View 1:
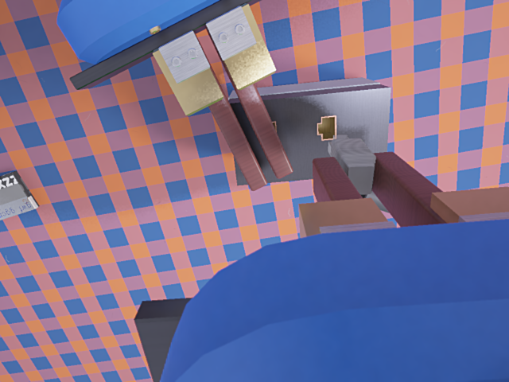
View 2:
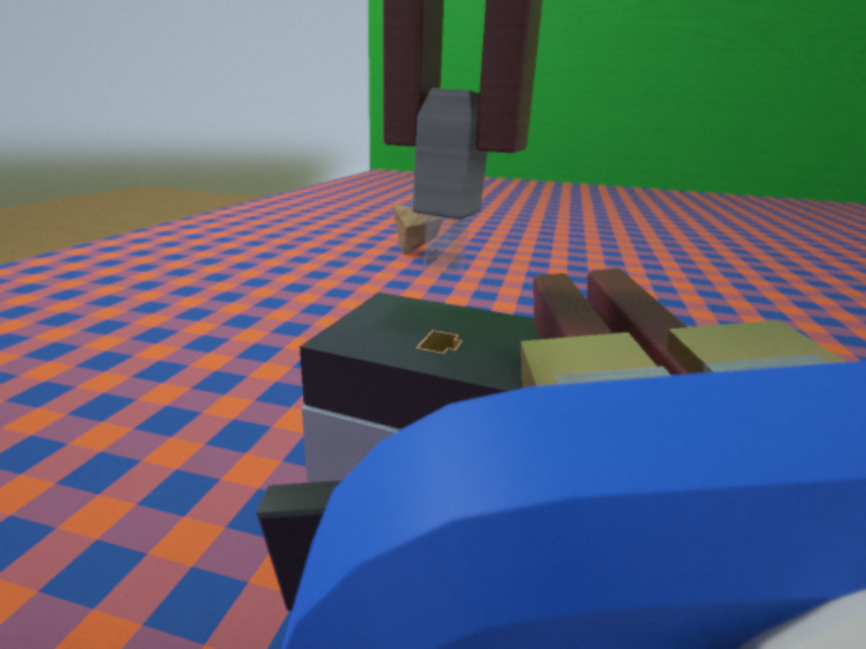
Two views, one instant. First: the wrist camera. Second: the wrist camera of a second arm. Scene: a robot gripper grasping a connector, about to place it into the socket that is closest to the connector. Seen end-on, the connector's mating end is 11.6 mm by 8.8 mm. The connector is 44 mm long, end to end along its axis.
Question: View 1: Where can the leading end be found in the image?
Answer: [339, 145]

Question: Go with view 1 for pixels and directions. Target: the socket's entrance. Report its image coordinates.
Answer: [328, 128]

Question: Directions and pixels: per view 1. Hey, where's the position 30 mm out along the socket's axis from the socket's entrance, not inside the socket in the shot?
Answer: [340, 142]

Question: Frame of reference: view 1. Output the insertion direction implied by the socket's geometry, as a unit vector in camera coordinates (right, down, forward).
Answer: [0.01, -0.40, 0.92]

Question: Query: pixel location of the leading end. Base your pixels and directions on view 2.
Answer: [442, 267]

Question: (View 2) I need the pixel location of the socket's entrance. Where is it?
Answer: [437, 341]

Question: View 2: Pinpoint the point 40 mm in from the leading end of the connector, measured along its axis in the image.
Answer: [456, 109]

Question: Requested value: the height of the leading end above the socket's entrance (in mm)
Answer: 20 mm

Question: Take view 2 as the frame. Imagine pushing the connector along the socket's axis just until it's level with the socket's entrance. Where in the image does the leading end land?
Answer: [439, 334]

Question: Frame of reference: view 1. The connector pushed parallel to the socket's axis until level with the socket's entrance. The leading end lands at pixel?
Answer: [331, 136]

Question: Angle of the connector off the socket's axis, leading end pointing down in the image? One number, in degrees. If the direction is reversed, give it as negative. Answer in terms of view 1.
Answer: -2

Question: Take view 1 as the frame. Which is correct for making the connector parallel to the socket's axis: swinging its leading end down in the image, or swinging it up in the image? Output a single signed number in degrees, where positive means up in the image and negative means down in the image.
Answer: -2

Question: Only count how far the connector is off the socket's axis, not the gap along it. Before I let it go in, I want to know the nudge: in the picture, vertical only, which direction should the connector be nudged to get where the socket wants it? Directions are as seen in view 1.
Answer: Up

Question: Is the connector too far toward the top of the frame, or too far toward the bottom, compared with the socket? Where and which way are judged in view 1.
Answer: Too far toward the bottom

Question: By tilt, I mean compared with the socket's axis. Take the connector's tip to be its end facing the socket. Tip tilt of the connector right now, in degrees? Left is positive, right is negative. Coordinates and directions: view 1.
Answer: -2°

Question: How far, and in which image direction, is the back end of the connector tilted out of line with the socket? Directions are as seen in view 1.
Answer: 2° to the left
